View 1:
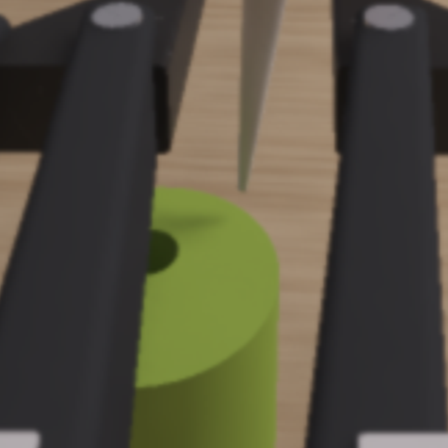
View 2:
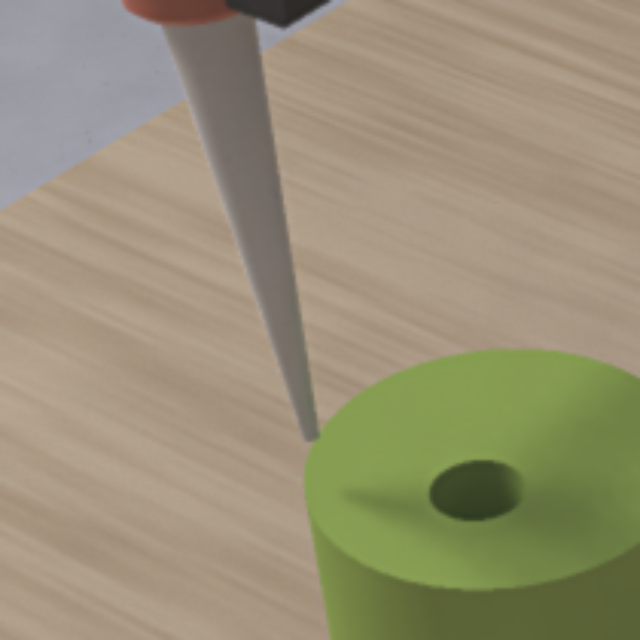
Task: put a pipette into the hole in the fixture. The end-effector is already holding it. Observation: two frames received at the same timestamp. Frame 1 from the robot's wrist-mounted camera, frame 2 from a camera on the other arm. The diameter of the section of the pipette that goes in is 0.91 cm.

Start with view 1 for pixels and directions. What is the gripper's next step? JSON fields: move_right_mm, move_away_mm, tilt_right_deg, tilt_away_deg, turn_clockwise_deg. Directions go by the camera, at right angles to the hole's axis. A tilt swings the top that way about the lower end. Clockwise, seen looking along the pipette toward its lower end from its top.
{"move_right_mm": -15.9, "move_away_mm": -6.4, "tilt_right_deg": -5, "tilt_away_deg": 1, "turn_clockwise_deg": 0}
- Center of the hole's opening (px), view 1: [147, 251]
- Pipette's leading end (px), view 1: [242, 188]
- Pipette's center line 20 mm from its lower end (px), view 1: [253, 87]
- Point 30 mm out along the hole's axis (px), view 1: [142, 94]
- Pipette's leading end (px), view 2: [311, 436]
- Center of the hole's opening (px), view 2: [477, 490]
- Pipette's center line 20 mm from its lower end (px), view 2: [271, 273]
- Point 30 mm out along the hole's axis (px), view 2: [448, 254]
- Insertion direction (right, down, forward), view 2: [0.01, 0.73, 0.68]
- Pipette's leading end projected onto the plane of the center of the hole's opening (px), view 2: [319, 483]
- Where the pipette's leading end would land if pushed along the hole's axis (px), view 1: [242, 219]
